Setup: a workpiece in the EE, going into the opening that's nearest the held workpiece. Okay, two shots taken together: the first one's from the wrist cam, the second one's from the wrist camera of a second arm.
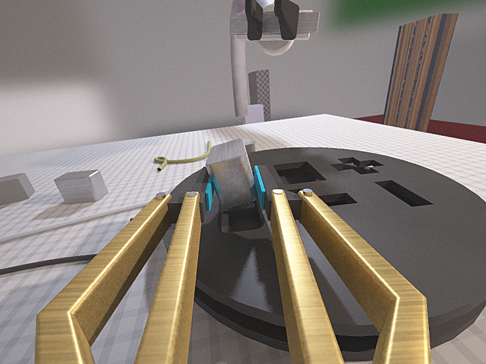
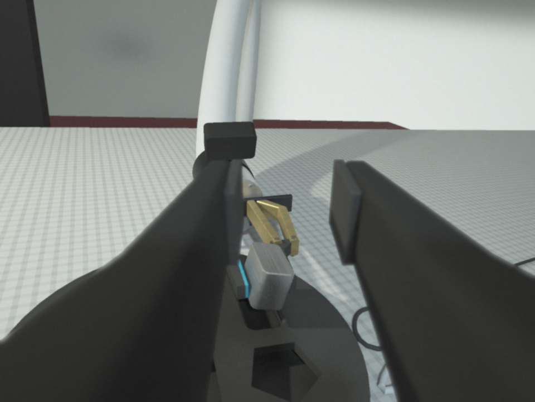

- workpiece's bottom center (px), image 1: (239, 190)
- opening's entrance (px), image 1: (239, 210)
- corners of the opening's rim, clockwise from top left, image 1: (221, 198), (254, 194), (263, 226), (220, 231)
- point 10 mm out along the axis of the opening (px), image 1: (238, 198)
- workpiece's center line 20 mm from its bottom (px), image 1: (230, 165)
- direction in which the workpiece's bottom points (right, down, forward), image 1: [0.27, 0.87, 0.42]
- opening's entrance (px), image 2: (259, 306)
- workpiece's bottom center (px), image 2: (260, 291)
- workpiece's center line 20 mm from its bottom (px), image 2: (268, 269)
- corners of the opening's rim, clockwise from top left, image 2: (236, 289), (267, 286), (285, 324), (249, 329)
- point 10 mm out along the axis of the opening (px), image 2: (260, 295)
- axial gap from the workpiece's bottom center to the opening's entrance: 15.2 mm
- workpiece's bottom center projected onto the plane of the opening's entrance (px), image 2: (258, 307)
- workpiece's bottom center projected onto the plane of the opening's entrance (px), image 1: (241, 209)

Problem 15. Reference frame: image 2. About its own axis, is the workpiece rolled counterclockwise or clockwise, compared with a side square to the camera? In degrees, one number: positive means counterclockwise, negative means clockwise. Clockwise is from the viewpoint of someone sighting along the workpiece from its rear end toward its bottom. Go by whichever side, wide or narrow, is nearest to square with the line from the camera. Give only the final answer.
26.1

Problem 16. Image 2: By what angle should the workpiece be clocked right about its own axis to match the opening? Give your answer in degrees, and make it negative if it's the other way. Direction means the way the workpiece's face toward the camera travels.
1.4

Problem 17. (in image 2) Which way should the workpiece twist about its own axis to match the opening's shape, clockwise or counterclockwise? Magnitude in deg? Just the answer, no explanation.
1.4 degrees counterclockwise
